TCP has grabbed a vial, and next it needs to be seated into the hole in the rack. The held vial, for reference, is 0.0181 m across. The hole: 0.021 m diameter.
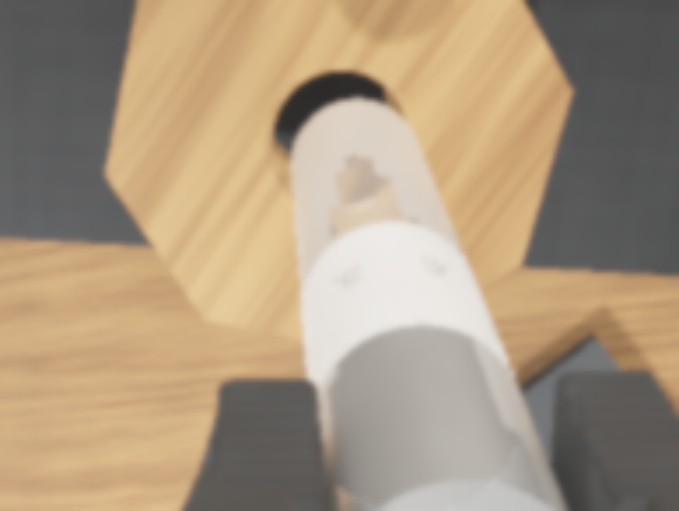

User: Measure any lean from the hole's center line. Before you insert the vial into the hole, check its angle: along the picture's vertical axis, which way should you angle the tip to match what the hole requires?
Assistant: Down
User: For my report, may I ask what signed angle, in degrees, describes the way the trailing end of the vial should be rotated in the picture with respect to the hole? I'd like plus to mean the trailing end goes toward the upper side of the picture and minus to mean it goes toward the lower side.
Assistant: +3°
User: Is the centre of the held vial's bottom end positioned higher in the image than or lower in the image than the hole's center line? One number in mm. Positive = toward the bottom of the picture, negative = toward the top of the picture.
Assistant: -0.6
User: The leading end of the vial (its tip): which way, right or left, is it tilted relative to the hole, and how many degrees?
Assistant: Right, 2°
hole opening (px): (340,140)
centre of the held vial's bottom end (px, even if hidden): (355,163)
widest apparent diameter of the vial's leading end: 117 px
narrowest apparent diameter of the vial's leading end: 113 px
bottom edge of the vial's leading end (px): (354,219)
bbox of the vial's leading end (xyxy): [297, 105, 413, 219]
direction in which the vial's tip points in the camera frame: [-0.01, -0.42, 0.91]
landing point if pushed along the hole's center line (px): (343,136)
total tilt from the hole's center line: 3°
